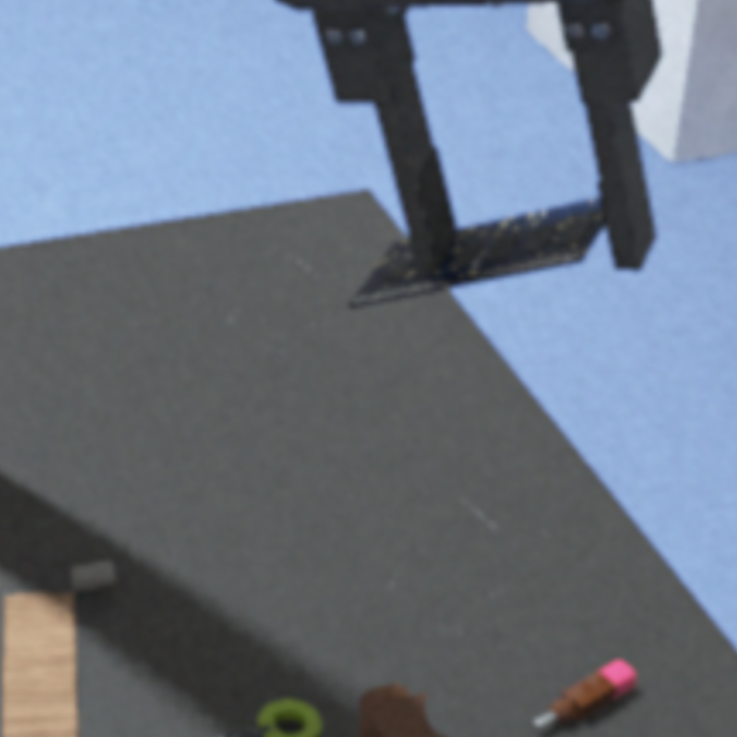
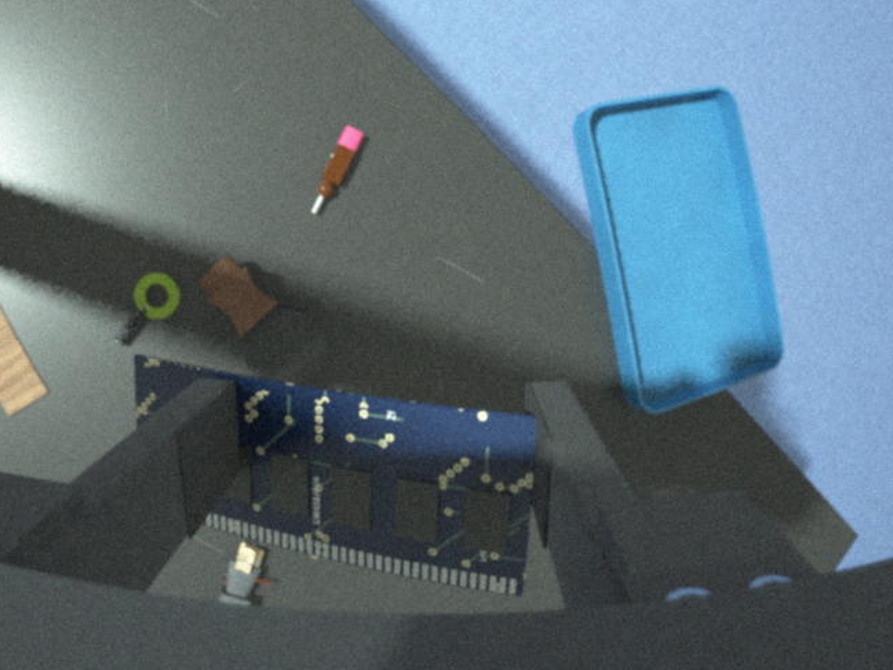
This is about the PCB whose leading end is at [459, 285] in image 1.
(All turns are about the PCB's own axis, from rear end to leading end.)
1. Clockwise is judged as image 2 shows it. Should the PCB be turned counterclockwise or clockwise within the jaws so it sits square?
Counterclockwise
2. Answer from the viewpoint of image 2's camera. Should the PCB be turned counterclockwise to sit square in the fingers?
Yes
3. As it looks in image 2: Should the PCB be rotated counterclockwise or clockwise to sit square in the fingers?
Counterclockwise
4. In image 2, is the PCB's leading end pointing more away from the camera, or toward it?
Away
